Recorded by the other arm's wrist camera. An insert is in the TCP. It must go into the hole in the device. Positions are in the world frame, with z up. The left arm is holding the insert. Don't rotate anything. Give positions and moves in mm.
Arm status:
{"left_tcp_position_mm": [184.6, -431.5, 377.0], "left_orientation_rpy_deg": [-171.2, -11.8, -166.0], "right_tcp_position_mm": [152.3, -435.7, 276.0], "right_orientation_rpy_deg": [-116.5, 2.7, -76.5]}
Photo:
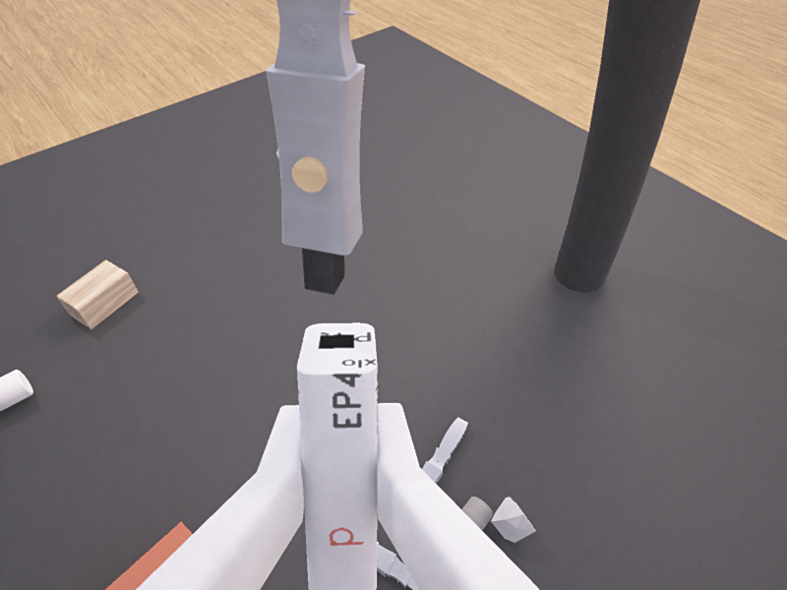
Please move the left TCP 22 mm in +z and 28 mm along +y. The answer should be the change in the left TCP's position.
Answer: [0.0, 28.0, 22.0]
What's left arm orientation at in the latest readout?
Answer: [-171.2, -11.8, -166.0]
